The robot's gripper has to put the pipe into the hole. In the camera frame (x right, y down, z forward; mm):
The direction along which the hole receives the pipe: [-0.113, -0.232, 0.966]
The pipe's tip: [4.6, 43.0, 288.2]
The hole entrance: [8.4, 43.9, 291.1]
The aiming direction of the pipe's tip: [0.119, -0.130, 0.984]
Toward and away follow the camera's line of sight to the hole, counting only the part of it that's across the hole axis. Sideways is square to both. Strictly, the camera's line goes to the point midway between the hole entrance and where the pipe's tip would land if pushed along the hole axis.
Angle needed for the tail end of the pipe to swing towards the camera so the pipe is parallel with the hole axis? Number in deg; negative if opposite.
-10
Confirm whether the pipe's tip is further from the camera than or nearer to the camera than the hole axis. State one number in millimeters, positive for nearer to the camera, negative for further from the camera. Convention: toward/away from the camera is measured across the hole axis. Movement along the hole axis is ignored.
+2.7
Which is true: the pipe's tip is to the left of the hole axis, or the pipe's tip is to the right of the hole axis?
left
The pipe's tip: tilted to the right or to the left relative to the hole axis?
right
